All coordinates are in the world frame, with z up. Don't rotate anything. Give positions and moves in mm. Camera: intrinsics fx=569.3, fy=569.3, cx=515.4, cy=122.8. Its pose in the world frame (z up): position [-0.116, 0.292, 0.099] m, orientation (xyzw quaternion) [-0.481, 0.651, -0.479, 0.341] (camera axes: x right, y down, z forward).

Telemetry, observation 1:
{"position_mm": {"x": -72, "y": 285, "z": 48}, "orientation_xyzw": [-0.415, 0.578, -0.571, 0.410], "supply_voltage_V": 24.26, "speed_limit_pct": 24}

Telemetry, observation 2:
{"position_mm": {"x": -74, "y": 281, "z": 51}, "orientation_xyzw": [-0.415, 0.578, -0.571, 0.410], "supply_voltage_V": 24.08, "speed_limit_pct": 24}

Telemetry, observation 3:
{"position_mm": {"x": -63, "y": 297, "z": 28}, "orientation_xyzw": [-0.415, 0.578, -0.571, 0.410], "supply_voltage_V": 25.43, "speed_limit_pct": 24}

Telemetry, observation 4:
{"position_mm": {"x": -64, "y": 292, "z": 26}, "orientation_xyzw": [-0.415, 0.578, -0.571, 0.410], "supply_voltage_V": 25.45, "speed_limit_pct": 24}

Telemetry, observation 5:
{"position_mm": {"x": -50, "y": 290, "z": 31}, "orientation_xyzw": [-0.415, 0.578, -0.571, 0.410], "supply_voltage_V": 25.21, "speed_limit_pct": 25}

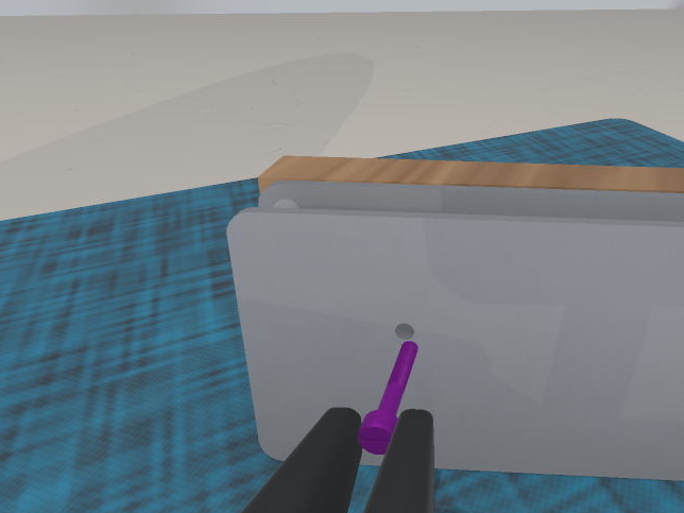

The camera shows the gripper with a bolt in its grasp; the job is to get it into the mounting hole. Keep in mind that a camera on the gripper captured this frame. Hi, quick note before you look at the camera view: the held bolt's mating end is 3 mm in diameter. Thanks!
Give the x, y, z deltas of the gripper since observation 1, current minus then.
{"x": 22, "y": 5, "z": -17}
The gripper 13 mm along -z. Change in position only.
{"x": 0, "y": 0, "z": -13}
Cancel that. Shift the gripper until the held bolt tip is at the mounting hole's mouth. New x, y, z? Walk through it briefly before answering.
Now at {"x": -50, "y": 290, "z": 31}
Move by {"x": 4, "y": 0, "z": 0}
x: -50 + 4 = -46
y: 290 + 0 = 290
z: 31 + 0 = 31
Final answer: {"x": -46, "y": 290, "z": 31}
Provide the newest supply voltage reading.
25.21 V
